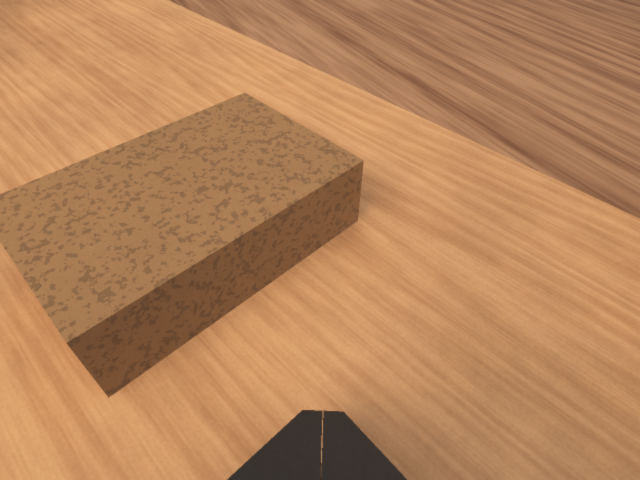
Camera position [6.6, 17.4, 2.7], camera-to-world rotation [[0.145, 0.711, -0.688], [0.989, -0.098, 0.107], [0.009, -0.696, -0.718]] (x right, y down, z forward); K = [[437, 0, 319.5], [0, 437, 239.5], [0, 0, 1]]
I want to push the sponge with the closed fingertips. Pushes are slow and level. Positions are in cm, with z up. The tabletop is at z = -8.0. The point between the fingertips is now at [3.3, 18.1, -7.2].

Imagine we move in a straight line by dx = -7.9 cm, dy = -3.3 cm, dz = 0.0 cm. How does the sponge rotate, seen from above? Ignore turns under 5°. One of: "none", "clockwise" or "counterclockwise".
none

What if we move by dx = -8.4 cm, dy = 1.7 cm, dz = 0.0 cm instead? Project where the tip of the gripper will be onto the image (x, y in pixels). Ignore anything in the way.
[334, 191]

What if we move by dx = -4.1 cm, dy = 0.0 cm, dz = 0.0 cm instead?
[300, 294]

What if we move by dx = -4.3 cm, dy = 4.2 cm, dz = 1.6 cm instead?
[453, 234]

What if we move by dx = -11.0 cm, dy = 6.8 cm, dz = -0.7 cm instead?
[443, 153]

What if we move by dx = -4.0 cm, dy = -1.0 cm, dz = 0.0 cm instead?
[263, 300]

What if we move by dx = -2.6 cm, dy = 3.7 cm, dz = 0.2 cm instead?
[446, 317]
